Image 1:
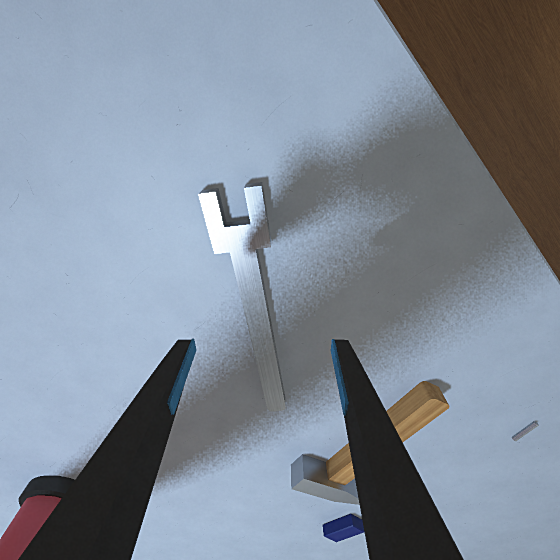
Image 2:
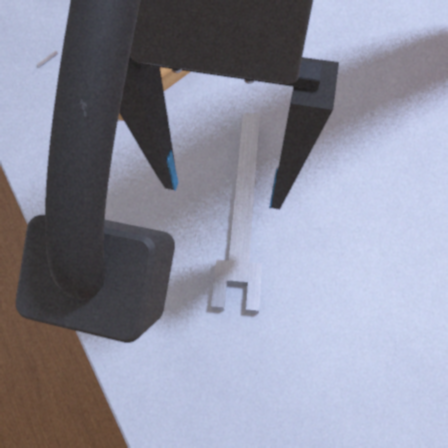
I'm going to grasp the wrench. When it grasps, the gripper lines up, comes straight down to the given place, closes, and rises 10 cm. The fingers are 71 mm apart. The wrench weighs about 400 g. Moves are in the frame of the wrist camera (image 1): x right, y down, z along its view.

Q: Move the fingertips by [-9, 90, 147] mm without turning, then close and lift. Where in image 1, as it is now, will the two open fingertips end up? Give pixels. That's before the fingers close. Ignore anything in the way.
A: [227, 401] and [296, 401]

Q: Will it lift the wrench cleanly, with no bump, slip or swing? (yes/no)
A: no
